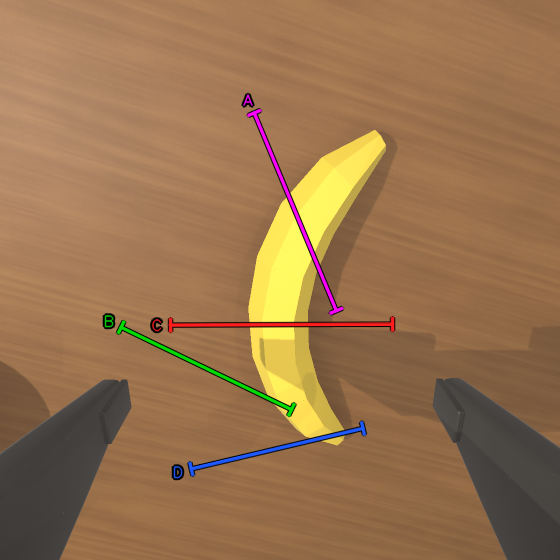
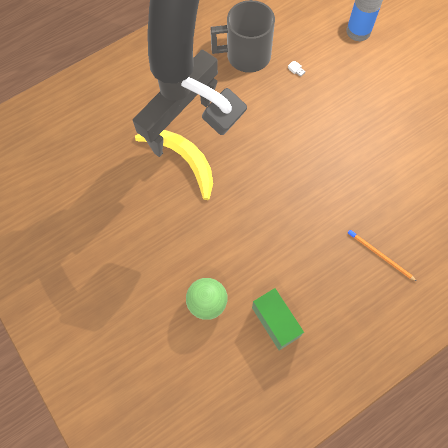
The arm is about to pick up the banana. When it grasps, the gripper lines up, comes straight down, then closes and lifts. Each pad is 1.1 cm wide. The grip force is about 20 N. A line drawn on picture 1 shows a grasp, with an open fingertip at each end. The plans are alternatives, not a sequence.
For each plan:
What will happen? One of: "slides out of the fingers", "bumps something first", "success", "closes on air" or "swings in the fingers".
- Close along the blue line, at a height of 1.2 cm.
slides out of the fingers
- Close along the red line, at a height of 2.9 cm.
closes on air
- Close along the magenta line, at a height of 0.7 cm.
success
